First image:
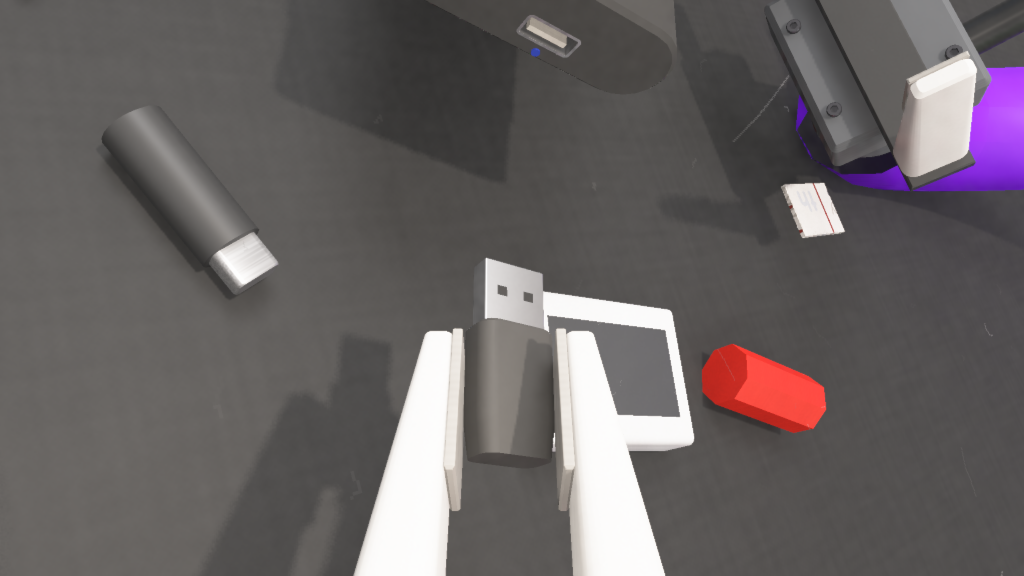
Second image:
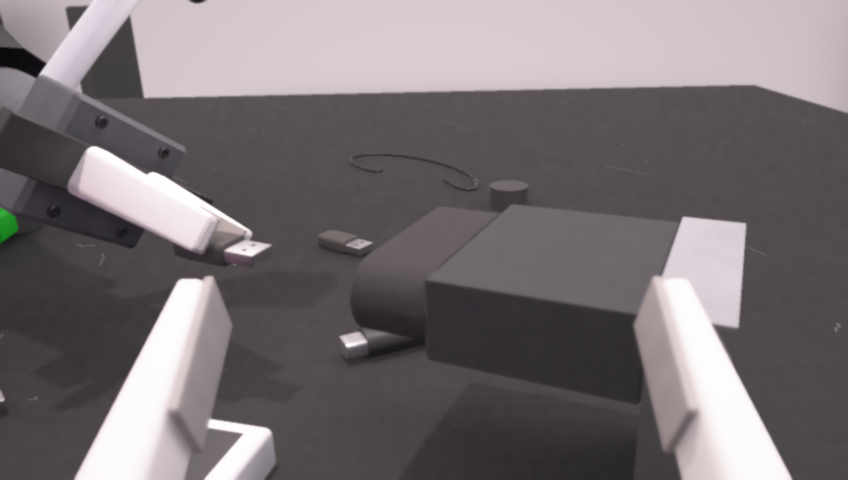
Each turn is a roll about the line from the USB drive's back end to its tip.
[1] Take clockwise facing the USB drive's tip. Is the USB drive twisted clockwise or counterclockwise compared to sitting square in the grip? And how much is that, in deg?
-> Counterclockwise, 31°

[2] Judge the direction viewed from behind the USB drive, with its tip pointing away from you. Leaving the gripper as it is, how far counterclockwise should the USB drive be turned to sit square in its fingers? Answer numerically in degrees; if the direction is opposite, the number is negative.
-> 31

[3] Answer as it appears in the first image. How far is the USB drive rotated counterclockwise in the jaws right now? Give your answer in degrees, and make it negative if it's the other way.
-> -31
